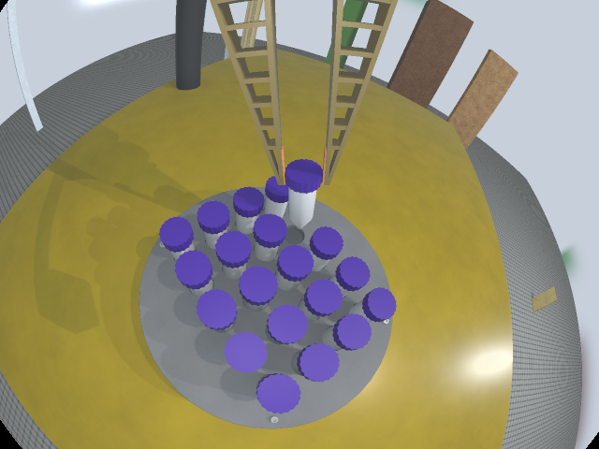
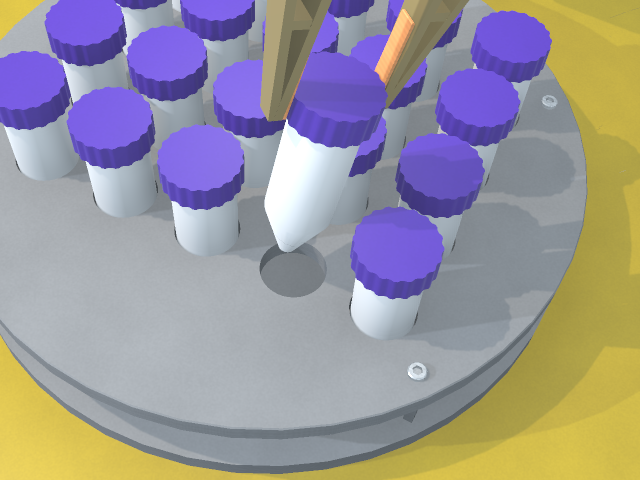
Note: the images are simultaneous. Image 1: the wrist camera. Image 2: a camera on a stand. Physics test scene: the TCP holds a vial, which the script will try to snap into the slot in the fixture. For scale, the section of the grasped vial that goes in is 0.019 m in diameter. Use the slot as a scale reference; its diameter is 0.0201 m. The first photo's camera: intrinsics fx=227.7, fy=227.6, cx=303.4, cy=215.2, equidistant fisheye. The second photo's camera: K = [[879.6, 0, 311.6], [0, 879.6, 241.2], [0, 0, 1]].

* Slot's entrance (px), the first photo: [293, 234]
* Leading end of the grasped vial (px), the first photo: [299, 226]
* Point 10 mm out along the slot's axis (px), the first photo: [296, 228]
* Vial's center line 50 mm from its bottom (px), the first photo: [303, 183]
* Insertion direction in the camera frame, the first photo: [-0.24, 0.58, 0.77]
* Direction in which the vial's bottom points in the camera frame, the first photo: [-0.06, 0.61, 0.79]
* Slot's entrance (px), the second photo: [293, 268]
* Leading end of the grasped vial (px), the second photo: [286, 245]
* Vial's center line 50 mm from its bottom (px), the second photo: [327, 120]
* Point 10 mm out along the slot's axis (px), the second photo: [294, 249]
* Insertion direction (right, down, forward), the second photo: [-0.05, 0.56, 0.82]
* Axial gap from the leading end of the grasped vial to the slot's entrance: 13.3 mm
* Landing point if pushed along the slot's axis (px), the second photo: [285, 270]
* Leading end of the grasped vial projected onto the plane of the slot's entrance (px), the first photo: [296, 235]

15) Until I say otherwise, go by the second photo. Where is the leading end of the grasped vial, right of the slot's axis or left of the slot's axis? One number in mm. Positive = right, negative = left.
-2.2

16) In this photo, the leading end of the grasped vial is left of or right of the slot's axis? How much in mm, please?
Left, 2.2 mm

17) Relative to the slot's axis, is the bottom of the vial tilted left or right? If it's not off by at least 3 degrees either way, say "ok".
Left

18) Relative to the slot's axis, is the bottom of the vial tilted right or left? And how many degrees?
Left, 10 degrees

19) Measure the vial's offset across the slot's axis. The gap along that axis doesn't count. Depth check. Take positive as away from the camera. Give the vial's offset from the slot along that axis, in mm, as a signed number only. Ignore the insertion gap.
-0.9

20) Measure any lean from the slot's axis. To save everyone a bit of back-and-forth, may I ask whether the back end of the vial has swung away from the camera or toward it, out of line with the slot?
Away

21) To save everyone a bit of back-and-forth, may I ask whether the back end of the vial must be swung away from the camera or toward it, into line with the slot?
Toward
